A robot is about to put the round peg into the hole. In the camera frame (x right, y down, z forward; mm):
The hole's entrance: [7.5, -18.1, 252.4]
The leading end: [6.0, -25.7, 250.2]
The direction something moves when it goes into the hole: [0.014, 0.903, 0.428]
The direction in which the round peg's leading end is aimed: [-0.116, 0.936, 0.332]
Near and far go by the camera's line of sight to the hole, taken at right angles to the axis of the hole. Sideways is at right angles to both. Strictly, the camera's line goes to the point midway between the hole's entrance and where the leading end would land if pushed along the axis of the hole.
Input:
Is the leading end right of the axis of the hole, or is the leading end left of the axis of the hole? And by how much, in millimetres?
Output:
Left, 1 mm

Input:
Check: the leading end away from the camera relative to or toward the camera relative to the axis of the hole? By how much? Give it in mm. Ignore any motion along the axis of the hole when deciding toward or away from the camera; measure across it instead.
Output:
Away, 1 mm

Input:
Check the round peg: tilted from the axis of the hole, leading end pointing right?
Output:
No

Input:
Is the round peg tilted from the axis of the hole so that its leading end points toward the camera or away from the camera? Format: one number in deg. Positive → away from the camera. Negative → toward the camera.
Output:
-6
